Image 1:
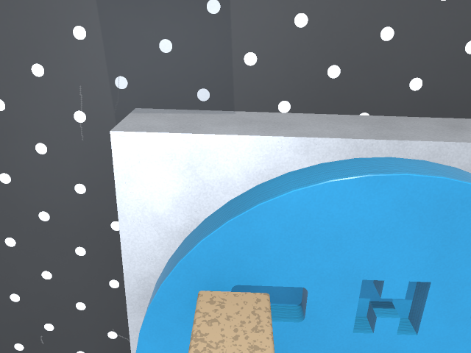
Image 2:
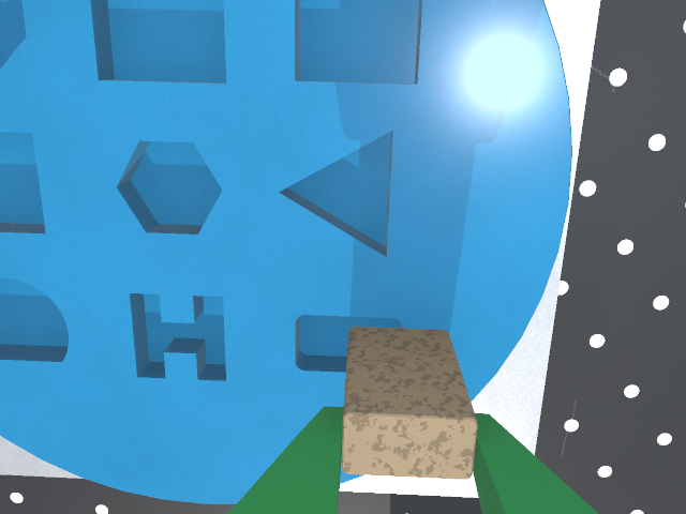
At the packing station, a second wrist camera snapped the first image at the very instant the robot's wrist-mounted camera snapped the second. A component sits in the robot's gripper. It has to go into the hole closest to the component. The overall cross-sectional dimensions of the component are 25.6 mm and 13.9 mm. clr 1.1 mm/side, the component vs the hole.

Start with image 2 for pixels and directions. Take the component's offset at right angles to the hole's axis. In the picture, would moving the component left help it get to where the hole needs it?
Yes
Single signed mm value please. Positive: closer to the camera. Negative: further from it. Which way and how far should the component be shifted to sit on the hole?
1.0
